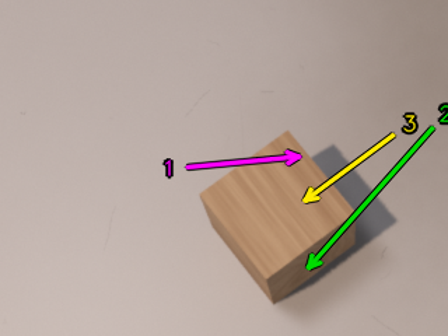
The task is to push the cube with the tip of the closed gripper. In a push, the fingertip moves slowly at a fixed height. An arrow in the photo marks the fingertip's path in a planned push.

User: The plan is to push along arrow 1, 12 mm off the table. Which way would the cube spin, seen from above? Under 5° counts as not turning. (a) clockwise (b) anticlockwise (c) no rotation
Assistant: a
